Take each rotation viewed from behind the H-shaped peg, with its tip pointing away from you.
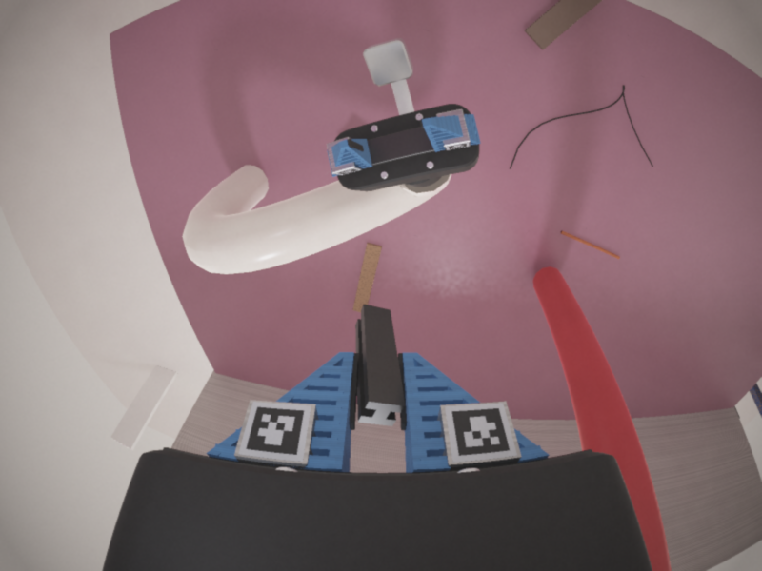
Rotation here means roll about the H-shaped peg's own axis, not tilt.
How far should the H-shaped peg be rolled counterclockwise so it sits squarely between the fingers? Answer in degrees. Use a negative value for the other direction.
18

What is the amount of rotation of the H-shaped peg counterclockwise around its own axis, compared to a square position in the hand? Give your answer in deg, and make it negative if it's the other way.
-18
